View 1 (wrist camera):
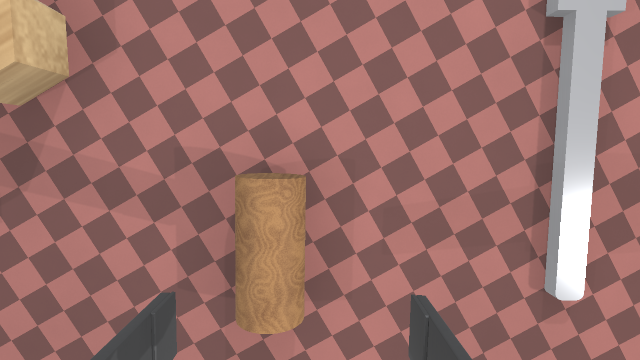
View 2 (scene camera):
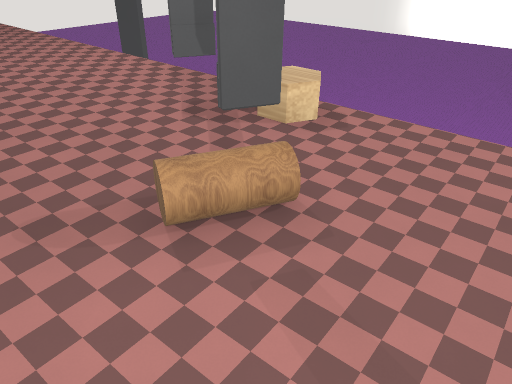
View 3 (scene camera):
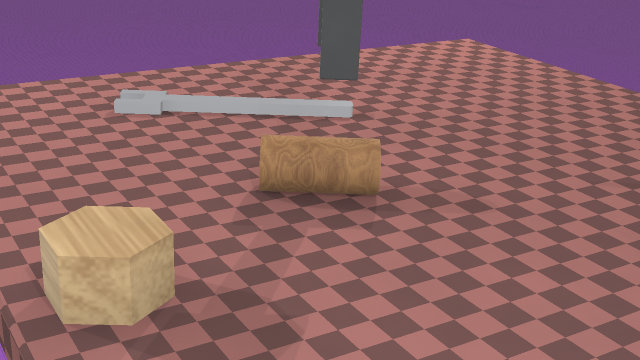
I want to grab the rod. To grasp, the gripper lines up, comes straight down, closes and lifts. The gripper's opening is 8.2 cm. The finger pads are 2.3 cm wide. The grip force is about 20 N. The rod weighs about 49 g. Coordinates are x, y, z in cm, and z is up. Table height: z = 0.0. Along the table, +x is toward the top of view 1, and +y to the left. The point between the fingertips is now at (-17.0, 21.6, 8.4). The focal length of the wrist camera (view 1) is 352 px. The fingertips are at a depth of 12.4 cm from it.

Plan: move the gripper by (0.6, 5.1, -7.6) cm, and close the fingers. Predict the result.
A finger hits the rod on the way in.
